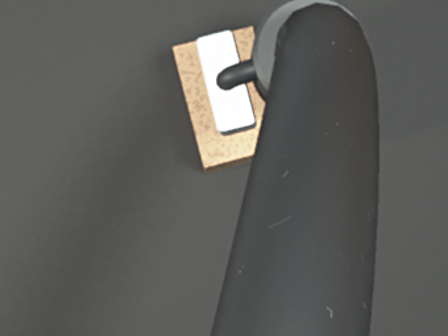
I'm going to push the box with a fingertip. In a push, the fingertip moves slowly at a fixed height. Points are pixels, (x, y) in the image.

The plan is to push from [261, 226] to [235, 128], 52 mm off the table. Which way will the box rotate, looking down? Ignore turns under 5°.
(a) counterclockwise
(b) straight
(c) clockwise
b
